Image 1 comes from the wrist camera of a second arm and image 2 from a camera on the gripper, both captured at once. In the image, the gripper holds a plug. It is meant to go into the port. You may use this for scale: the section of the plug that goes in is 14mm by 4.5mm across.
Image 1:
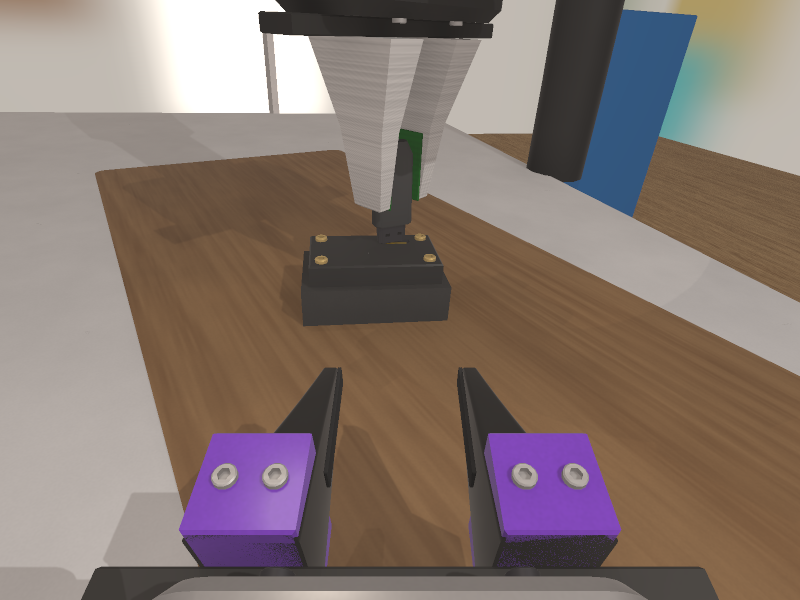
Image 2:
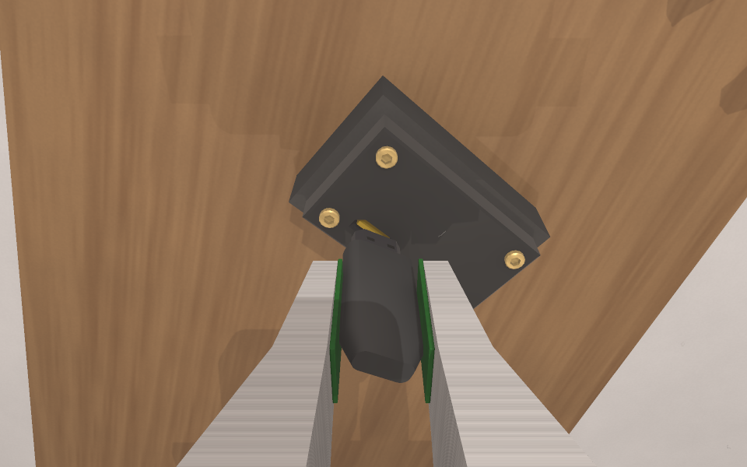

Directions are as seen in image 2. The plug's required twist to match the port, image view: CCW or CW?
CW
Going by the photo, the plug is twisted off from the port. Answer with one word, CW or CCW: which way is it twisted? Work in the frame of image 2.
CCW
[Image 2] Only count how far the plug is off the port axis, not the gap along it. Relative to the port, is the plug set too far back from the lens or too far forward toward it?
Too far back from the lens, 1.5 mm.
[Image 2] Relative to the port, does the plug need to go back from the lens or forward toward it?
Forward toward the lens, 1.5 mm.
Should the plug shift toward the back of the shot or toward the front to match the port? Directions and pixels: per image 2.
Toward the front
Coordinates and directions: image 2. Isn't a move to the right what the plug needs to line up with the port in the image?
No
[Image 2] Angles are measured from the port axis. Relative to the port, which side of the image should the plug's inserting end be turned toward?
Right
